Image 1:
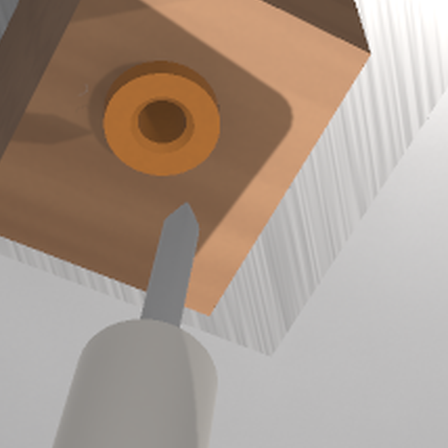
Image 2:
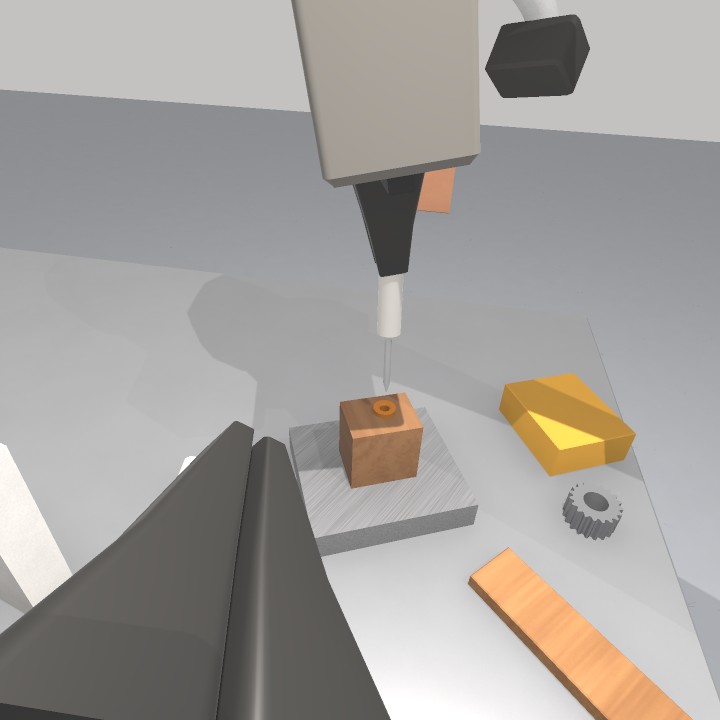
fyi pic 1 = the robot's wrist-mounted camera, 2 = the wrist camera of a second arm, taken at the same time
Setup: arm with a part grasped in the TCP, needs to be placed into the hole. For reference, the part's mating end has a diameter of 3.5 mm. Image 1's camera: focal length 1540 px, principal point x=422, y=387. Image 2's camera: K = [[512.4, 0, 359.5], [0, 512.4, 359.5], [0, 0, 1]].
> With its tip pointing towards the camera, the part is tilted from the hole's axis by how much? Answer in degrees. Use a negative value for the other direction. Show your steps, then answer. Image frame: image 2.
If it were straight, the part would be seen about 51° from end-on
It's seen about 61° from end-on
Its rear end leans 61 - 51 = 10° away from the camera, so its tip points towards the camera
Answer: 10

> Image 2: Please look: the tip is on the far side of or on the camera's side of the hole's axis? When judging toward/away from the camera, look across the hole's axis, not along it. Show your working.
Image 2: tip at x=386, y=391, hole at x=384, y=407
Image 1: tip at x=186, y=204, hole at x=162, y=125
Let g be the gap along the axis, d the offset away from image 2's camera, and s the offset to the right in image 2
s ≈ 0.1 mm
In image 2 it looks 8.0 mm out along the axis: 0.76 g + 0.65 d = 8.0
In image 1 it looks 7.8 mm out along the axis: 0.48 g - 0.67 d - 0.57 s = 7.8
Solving: g = 12.7 mm, d = -2.6 mm
Answer: camera's side
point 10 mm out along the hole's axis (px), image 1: x=165, y=174
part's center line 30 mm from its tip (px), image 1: x=151, y=362
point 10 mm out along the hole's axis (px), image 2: x=385, y=392
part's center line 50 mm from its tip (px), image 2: x=390, y=299
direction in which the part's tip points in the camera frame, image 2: [-0.01, 0.90, 0.44]
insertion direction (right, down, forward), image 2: [-0.03, 0.81, 0.58]
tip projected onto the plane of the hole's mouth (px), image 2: x=384, y=410
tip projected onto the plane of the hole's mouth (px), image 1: x=181, y=141
